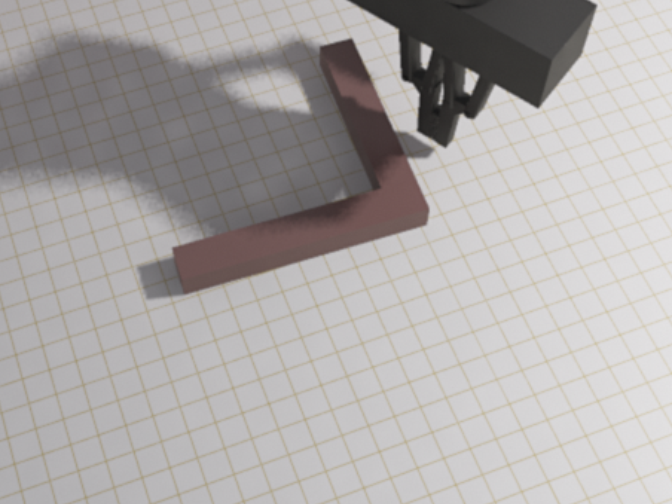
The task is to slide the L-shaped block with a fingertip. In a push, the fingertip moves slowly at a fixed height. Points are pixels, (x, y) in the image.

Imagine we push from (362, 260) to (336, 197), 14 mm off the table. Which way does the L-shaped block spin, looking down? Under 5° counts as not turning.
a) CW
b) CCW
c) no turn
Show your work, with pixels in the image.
In the image, it goes mostly up.
The center of mass is at (330, 184).
The push's line passes through the center of mass.
Pushing up, through the center of mass, slides it with almost no turn.
Answer: c
